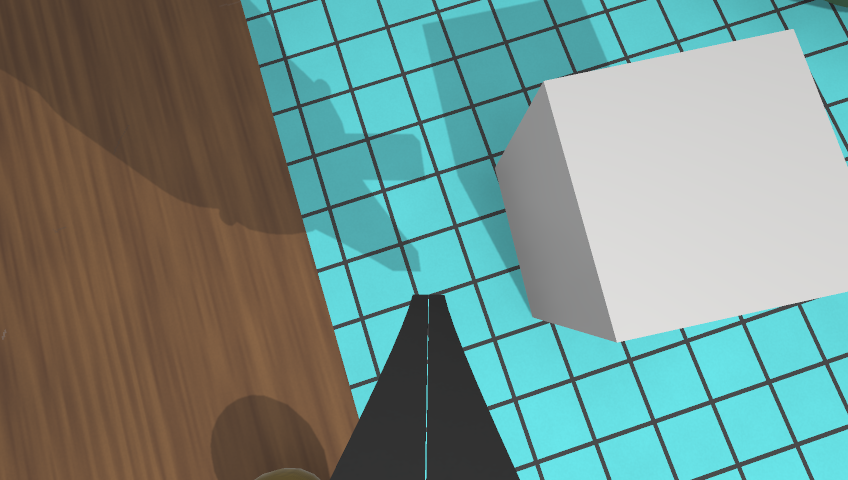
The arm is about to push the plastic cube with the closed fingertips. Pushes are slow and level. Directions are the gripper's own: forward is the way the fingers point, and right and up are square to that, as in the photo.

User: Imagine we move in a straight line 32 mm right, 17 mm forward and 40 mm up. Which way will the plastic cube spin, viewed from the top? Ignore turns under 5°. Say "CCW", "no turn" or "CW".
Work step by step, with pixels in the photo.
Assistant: The push goes from (428, 301) to (526, 171).
In the photo, it goes mostly up.
The center of mass is at (632, 207). Projected to the push's height, it's at (609, 215).
The push's line passes left of the center of mass.
Pushing up, left of the center of mass, turns it clockwise.
Answer: CW

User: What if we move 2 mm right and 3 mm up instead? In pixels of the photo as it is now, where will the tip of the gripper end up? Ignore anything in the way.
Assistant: (435, 293)
